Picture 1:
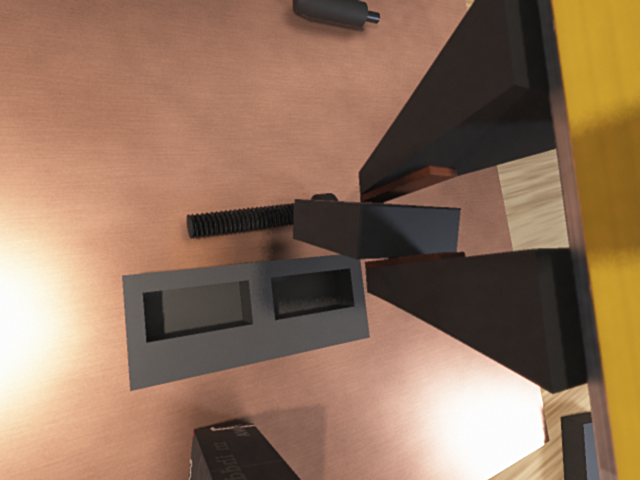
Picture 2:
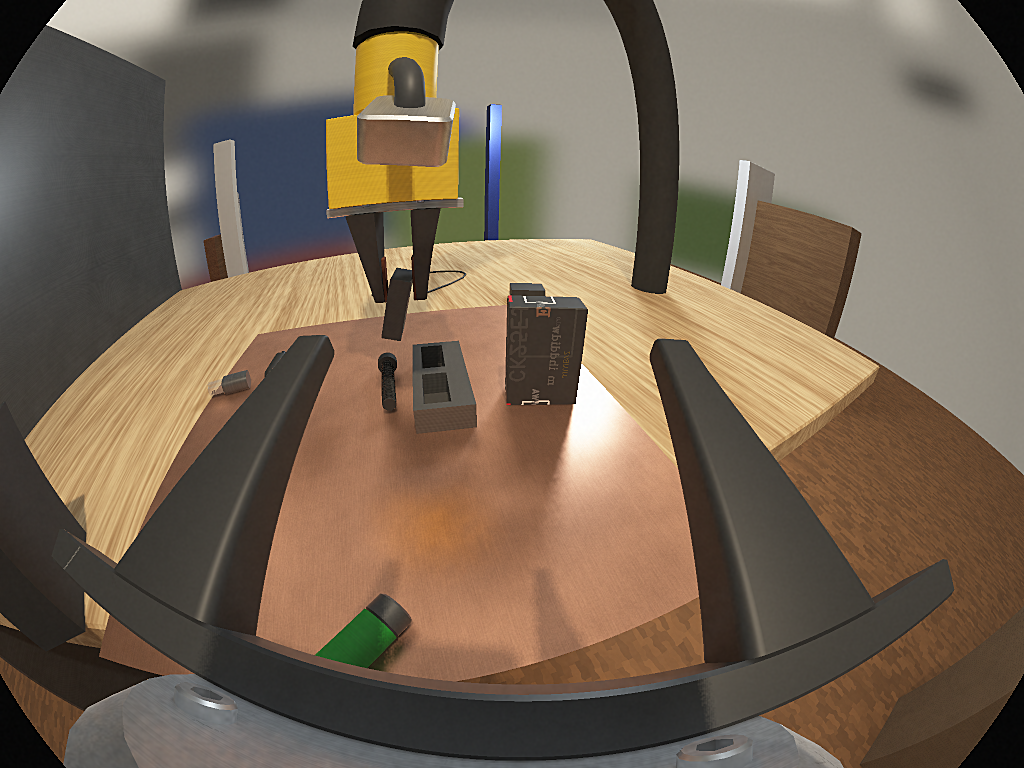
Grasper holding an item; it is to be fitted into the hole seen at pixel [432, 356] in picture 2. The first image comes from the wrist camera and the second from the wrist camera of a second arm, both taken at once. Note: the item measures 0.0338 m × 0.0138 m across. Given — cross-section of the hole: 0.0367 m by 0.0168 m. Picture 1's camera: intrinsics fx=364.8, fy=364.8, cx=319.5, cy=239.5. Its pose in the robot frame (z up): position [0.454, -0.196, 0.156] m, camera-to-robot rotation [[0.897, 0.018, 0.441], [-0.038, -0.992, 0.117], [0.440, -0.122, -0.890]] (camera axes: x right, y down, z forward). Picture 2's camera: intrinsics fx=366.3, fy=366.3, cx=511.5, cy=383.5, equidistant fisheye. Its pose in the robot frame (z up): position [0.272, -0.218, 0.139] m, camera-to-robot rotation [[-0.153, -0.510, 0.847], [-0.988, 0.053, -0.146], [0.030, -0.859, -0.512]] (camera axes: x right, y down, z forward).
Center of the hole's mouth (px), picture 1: [314, 292]
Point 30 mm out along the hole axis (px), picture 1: [352, 293]
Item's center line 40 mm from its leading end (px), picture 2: [402, 277]
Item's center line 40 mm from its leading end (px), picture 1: [407, 231]

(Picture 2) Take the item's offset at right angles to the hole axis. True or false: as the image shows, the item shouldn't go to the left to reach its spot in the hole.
True

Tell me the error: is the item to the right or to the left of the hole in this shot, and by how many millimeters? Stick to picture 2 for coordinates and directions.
To the left, 26.7 millimeters
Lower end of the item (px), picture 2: [393, 330]
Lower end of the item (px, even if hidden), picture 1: [335, 219]
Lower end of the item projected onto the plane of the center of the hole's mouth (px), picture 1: [309, 228]
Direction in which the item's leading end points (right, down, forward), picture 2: [-0.27, 0.85, 0.45]
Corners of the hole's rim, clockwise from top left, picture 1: [270, 277], [350, 268], [354, 306], [275, 320]
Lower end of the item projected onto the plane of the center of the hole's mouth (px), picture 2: [397, 358]
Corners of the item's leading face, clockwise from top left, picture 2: [388, 321], [404, 324], [400, 341], [382, 338]
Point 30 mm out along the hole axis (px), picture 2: [429, 318]

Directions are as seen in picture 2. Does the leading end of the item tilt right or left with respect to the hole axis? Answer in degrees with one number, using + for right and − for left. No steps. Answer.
-14

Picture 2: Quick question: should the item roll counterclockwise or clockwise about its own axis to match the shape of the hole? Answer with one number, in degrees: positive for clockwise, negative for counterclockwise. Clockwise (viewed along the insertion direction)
-3

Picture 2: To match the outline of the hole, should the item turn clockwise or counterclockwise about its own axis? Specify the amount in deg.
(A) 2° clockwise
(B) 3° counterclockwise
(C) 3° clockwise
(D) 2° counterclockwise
B

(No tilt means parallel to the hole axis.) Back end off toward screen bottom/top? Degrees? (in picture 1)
Toward screen bottom, 14°

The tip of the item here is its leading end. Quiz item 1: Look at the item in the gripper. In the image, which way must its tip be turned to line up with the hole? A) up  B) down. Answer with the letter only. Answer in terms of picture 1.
B
